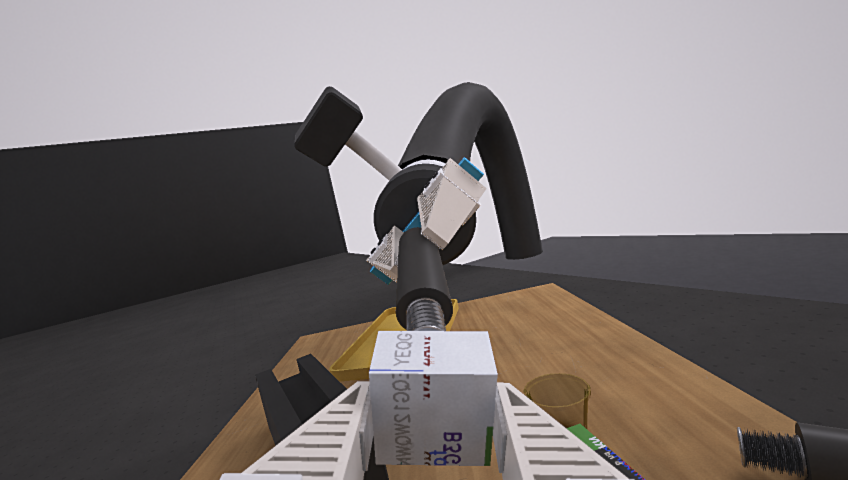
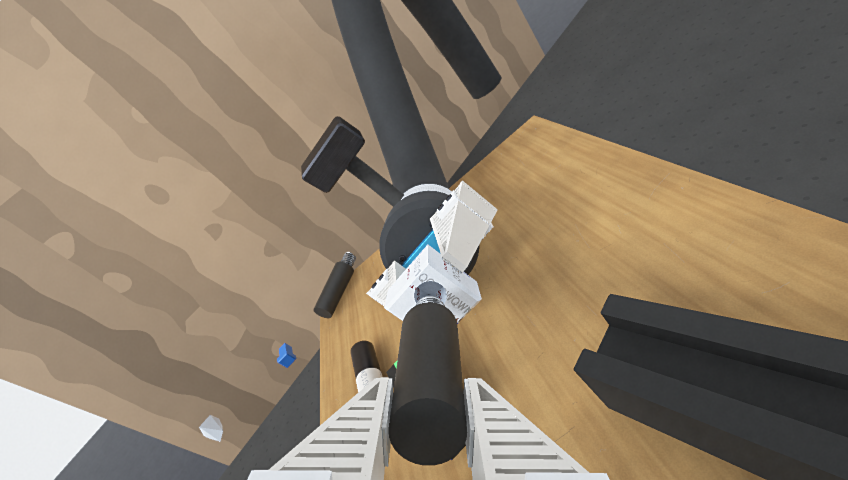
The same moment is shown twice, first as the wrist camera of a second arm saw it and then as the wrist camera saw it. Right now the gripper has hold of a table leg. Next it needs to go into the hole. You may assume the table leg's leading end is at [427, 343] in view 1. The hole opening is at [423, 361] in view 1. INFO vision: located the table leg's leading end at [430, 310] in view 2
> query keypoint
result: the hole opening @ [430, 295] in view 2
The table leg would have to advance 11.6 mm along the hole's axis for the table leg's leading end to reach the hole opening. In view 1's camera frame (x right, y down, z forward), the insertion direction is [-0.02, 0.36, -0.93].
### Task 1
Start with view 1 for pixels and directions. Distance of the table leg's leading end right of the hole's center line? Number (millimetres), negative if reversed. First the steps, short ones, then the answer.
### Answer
Tip at [427, 343], hole at [423, 361]
Gap along the axis ≈ 11.6 mm
Pushed straight in, it lands at [427, 363]
Its miss has a component of 4.2 px right
Scale that way ≈ 2.83 px/mm
Offset = 4.2 / 2.83 = 1.5 mm
Answer: 1.5

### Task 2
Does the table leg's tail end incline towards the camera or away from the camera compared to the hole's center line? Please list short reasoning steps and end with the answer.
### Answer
Tip at [427, 343]
50 mm back along its center line: [420, 274]
If it were straight, that would be at [428, 281]
The difference has a component of 7.3 px towards the camera
At about 1.78 px/mm, that's 7.3 / 1.78 = 4.1 mm
Its tail end leans asin(4.1 / 50) = 5° that way, so its tip points away from the camera
Answer: towards

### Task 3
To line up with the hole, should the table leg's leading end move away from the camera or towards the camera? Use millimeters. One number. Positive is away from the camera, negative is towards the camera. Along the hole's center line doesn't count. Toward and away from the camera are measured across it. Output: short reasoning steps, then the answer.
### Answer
View 1: tip at [427, 343], hole at [423, 361]
View 2: tip at [430, 310], hole at [430, 295]
Let g be the gap along the axis, d the offset away from view 1's camera, and s the offset to the right in view 1
s ≈ 1.5 mm
In view 1 it looks 6.6 mm out along the axis: 0.63 g - 0.78 d + 0.01 s = 6.6
In view 2 it looks 7.0 mm out along the axis: 0.47 g + 0.55 d + 0.69 s = 7.0
Solving: g = 11.6 mm, d = 0.9 mm
Answer: -0.9

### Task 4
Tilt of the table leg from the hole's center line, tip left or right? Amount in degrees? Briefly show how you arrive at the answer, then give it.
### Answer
Tip at [427, 343]
50 mm back along its center line: [420, 274]
If it were straight, that would be at [428, 281]
The difference has a component of 8.3 px left
At about 1.99 px/mm, that's 8.3 / 1.99 = 4.2 mm
Its tail end leans asin(4.2 / 50) = 5° that way, so its tip points right
Answer: right, 5°

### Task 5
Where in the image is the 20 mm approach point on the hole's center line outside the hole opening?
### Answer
[424, 328]

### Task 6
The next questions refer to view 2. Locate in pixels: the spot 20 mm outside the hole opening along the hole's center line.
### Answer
[430, 316]

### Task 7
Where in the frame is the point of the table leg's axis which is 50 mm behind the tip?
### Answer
[429, 366]

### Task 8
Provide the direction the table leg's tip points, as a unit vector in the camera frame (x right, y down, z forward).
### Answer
[0.02, -0.23, 0.97]

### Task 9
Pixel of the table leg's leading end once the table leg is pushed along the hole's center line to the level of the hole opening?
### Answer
[429, 298]

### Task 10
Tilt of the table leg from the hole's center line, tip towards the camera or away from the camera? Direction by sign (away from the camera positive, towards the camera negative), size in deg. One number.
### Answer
7

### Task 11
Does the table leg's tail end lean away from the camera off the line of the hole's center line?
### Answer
no
